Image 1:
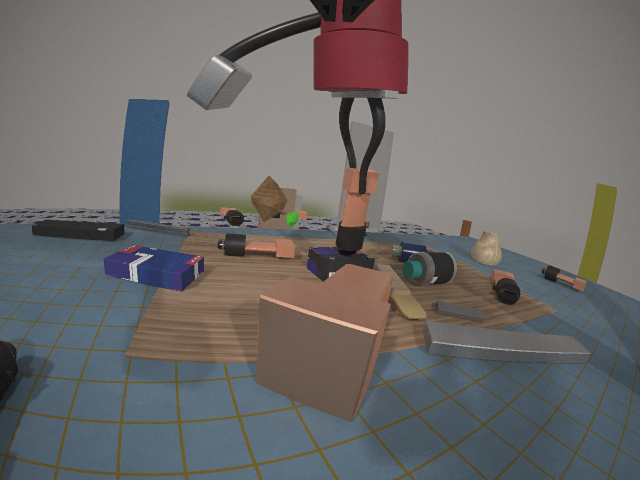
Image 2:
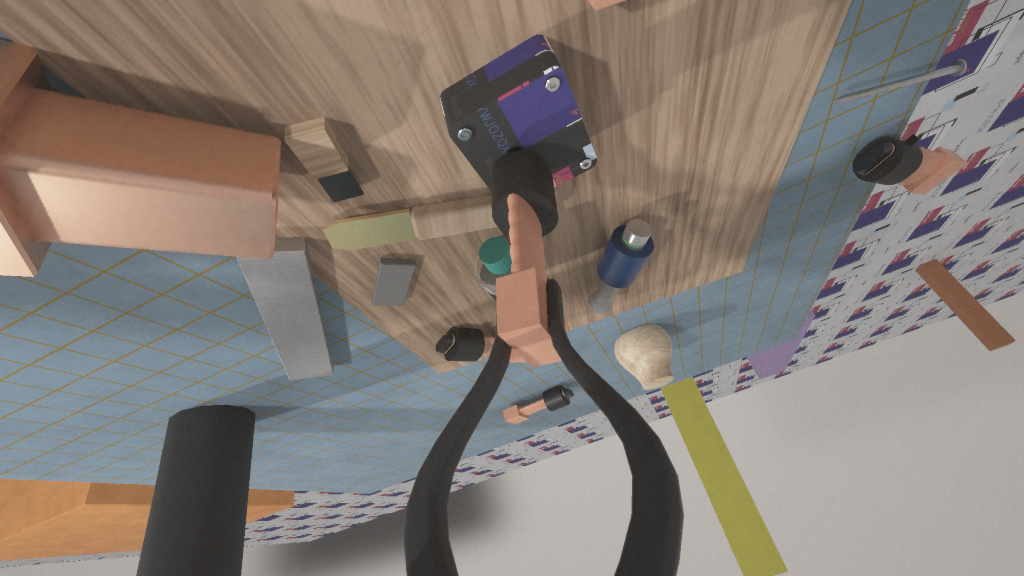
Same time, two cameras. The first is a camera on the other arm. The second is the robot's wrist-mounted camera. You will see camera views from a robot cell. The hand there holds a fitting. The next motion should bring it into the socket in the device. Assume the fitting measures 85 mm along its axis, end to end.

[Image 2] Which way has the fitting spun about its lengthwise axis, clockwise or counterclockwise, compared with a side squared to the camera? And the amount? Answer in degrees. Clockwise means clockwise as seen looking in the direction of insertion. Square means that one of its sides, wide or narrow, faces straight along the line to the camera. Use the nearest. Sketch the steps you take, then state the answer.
Across its tip, its midline runs from (513, 166) to (529, 160)
Square to the camera, that would run from (512, 164) to (529, 162)
So it's rolled about 19° counterclockwise
Answer: Counterclockwise, 19°

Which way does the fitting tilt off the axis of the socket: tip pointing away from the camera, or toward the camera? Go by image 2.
Away

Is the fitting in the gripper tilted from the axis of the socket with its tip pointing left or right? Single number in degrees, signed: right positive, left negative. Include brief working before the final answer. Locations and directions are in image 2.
Tip at (521, 163)
50 mm back along its center line: (528, 258)
If it were straight, that would be at (555, 255)
The difference has a component of 25.4 px left
At about 2.81 px/mm, that's 25.4 / 2.81 = 9.0 mm
Its back end leans asin(9.0 / 50) = 10° that way, so its tip points right
Answer: 10

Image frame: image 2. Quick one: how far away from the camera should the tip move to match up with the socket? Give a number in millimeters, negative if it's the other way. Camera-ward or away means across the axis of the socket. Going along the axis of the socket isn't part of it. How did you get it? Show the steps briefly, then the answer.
Image 2: tip at (521, 163), socket at (525, 171)
Image 1: tip at (347, 252), socket at (352, 254)
Let g be the gap along the axis, d the offset away from image 2's camera, and s the offset to the right in image 2
s ≈ -0.7 mm
In image 2 it looks -3.5 mm out along the axis: 0.69 g + 0.72 d = -3.5
In image 1 it looks 1.1 mm out along the axis: 0.97 g + 0.12 d + 0.23 s = 1.1
Solving: g = 2.2 mm, d = -6.9 mm
Answer: 6.9
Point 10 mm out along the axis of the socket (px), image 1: (354, 245)
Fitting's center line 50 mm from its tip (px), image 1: (356, 205)
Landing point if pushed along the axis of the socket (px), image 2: (519, 159)
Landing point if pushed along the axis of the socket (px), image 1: (347, 255)

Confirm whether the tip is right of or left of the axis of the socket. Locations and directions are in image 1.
Left

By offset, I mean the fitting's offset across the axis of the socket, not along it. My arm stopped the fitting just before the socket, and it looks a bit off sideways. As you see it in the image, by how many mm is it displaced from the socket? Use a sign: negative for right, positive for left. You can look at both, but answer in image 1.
+5.9 mm

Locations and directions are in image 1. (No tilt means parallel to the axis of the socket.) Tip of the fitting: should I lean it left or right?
Right.

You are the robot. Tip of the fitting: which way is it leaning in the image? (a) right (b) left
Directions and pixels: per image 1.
b
